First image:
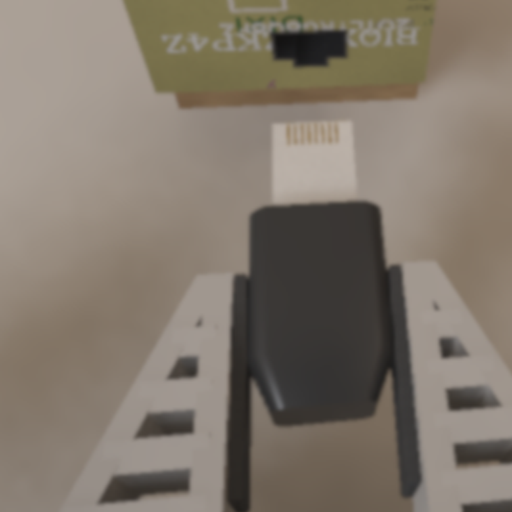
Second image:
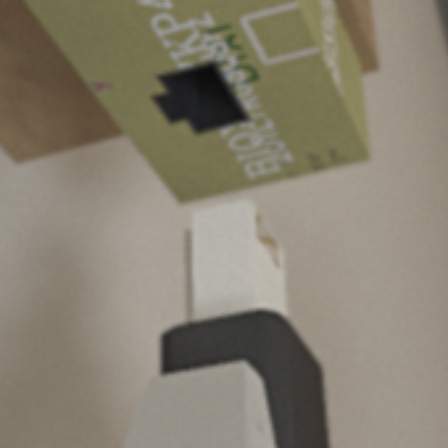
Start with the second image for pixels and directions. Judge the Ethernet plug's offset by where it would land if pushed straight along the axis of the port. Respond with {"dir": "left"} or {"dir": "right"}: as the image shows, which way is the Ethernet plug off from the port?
{"dir": "right"}

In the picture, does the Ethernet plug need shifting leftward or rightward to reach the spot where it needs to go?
It needs shifting leftward.

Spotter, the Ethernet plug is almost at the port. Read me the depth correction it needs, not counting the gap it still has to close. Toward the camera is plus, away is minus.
-1 mm

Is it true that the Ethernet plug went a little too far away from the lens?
No
